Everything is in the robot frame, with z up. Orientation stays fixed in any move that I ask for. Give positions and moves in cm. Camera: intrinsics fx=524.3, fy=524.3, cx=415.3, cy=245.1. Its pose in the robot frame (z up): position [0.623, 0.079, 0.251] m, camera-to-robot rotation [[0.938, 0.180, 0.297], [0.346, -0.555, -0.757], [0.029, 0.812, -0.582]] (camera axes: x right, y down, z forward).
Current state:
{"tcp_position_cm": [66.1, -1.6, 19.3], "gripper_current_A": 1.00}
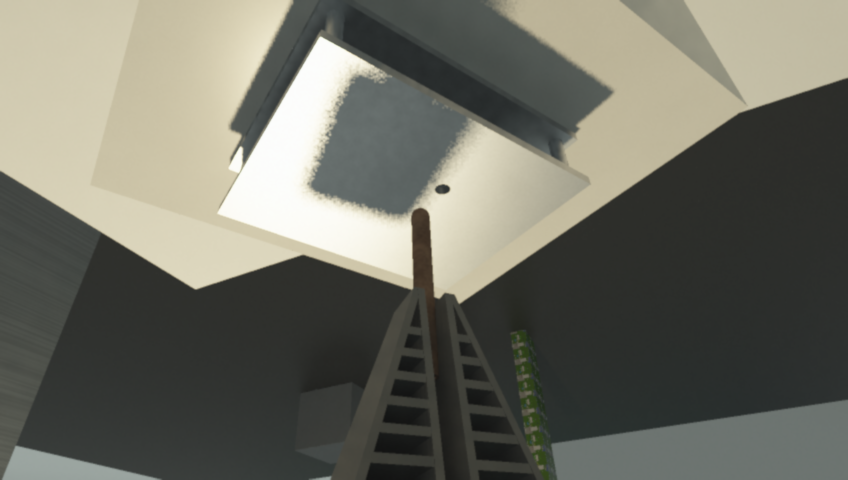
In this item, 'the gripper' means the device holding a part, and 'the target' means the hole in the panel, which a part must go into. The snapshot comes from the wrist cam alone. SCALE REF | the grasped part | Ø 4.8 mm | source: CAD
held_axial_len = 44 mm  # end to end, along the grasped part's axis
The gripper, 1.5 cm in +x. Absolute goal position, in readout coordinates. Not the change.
[67.6, -1.6, 19.3]
